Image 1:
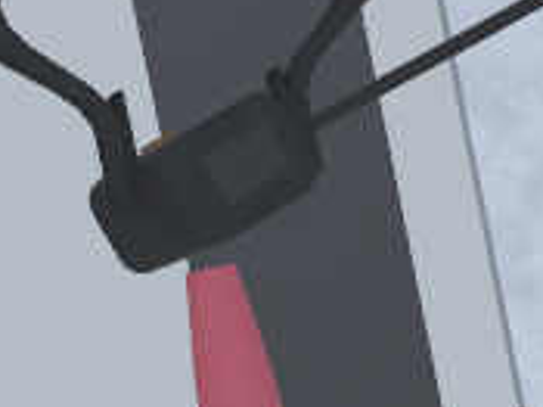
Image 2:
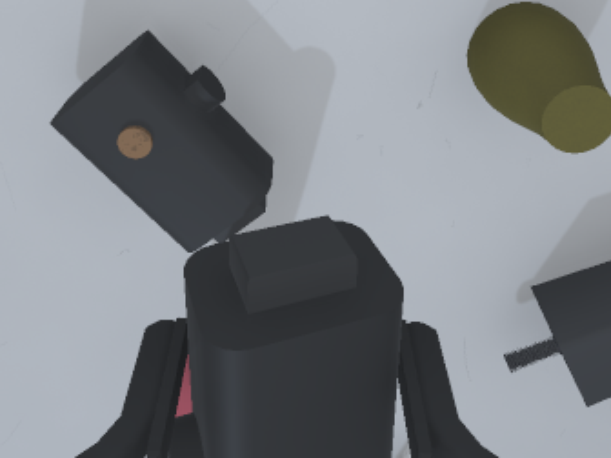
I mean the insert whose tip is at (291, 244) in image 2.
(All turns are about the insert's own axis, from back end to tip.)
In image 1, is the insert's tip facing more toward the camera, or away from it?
toward

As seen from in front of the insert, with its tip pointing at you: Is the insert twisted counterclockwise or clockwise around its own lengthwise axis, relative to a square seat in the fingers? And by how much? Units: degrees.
19.6° counterclockwise

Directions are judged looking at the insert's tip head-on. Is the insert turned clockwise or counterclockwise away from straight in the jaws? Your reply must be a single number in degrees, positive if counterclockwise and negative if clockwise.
19.6

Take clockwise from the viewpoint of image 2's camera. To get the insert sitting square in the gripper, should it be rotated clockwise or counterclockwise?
clockwise

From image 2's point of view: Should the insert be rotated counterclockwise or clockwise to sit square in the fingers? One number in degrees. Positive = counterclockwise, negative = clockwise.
-19.6
